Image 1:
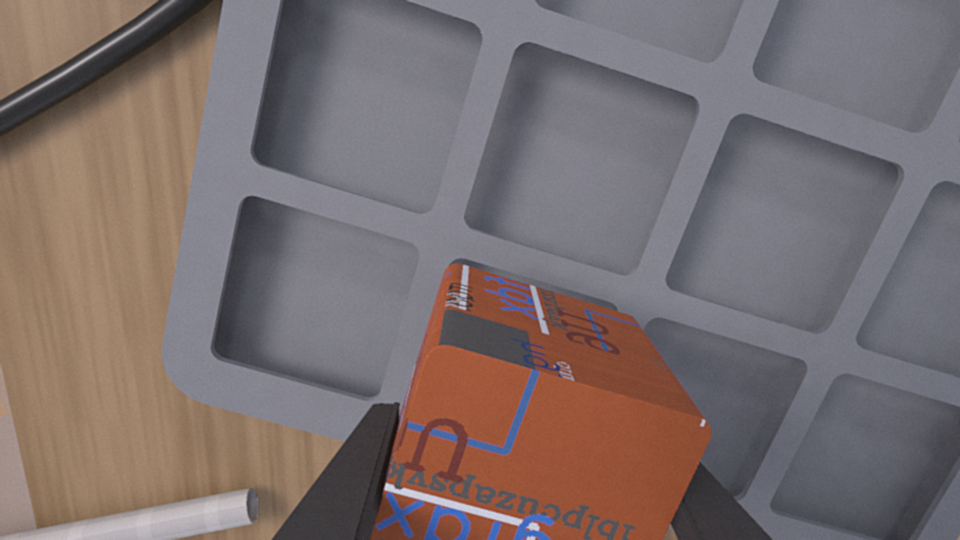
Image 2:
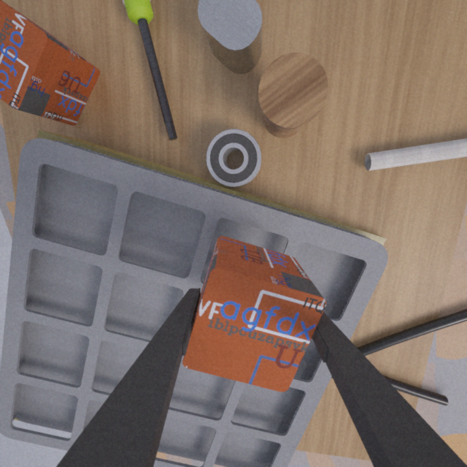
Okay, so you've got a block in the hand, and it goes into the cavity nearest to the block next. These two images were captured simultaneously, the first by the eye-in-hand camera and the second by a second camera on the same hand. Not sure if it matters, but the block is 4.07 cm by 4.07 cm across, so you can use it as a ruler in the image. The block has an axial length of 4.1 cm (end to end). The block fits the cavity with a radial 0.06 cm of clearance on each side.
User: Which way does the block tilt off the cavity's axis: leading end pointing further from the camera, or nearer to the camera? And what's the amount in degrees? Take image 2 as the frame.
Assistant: 0 degrees
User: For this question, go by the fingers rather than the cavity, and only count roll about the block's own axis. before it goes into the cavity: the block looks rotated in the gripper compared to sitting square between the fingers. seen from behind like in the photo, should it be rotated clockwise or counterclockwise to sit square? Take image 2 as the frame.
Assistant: counterclockwise
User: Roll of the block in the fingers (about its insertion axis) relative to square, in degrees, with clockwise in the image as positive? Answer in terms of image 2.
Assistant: 14°
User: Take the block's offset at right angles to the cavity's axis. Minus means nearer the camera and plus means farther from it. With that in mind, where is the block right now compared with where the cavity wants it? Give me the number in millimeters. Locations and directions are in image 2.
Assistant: +5 mm
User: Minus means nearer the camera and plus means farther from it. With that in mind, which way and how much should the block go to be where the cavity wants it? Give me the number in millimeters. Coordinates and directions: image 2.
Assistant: -5 mm
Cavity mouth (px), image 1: (510, 360)
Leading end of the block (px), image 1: (513, 378)
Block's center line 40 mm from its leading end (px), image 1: (528, 504)
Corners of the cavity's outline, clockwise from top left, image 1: (451, 254), (622, 305), (563, 455), (403, 411)
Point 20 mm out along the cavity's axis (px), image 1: (515, 400)
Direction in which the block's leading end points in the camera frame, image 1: [0.00, -0.28, 0.96]
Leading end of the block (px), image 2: (245, 283)
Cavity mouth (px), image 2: (243, 260)
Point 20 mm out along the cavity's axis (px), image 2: (245, 275)
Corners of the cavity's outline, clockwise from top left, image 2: (219, 216), (290, 237), (265, 301), (199, 282)
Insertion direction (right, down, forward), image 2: [-0.01, -0.25, 0.97]
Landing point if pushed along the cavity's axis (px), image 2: (243, 268)
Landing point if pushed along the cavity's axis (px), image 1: (509, 342)
